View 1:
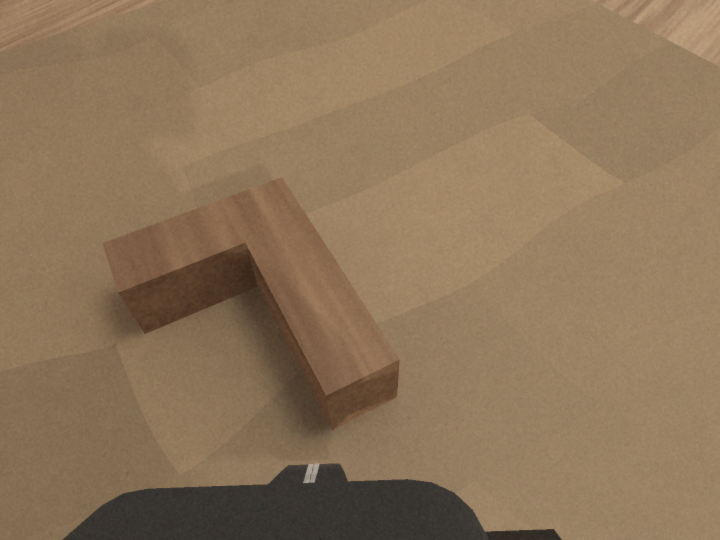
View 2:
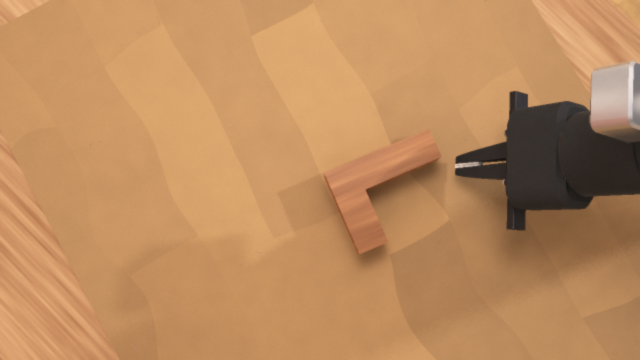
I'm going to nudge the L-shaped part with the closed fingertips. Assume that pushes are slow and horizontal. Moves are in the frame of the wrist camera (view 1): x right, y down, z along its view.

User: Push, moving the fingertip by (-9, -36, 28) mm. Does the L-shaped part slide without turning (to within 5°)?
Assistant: No.

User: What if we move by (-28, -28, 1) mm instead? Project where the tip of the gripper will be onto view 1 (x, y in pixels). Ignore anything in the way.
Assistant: (214, 372)

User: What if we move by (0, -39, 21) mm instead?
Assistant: (320, 321)
